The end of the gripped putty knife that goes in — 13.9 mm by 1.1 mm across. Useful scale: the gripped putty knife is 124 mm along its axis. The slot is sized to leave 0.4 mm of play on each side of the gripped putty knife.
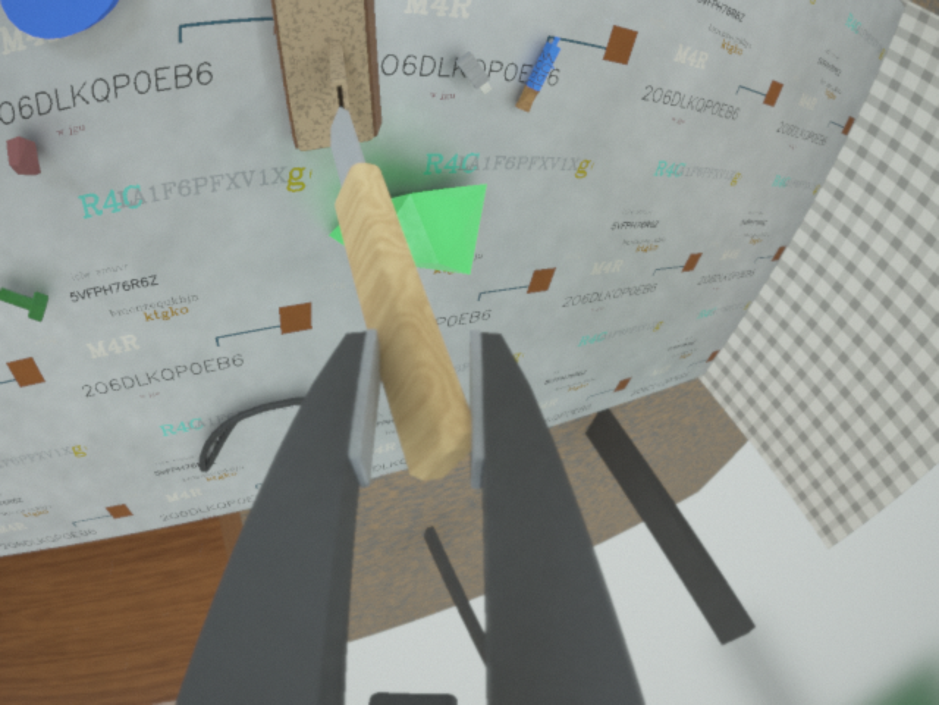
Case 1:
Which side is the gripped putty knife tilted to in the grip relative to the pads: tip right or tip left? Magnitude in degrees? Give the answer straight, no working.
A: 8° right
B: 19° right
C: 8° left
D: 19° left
D

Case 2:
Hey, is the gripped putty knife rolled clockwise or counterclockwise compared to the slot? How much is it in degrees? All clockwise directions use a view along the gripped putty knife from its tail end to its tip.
26° clockwise

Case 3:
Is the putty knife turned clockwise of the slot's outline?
Yes.

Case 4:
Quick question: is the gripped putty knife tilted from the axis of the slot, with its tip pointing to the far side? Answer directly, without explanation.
No

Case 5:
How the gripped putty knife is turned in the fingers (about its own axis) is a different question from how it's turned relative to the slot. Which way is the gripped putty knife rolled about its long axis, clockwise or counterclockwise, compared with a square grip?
Clockwise

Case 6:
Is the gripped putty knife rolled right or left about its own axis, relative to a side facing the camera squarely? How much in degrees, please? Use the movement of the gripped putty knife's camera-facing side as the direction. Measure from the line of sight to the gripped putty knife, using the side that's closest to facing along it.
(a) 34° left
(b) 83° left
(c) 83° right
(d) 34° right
d

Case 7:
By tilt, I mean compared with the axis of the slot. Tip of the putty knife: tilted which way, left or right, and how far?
6° to the left
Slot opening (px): (341,104)
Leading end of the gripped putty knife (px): (336,117)
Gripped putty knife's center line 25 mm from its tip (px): (347,156)
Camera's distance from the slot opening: 18.9 cm
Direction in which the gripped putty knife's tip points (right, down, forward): [-0.33, -0.81, 0.49]
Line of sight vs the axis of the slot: 21°
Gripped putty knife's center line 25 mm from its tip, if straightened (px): (338,147)
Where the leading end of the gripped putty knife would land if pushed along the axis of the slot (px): (335,105)
